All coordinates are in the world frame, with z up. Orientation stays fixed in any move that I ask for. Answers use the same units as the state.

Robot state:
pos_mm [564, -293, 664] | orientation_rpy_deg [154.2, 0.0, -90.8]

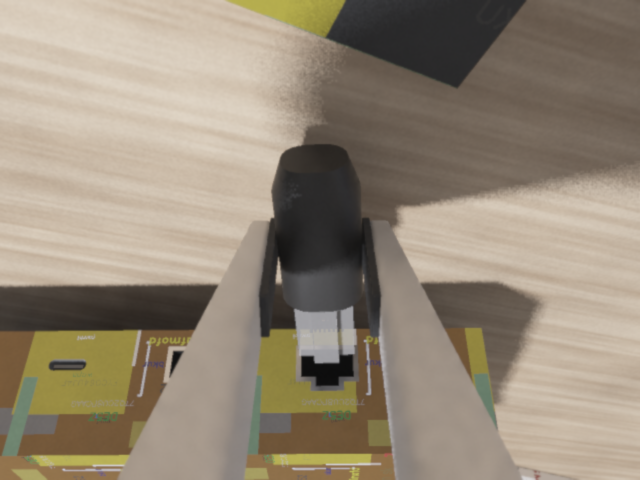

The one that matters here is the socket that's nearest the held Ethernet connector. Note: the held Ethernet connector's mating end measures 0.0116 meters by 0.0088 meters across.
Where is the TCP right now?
[564, -293, 664]

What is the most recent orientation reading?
[154.2, 0.0, -90.8]

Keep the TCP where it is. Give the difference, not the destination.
[0, 0, 0]
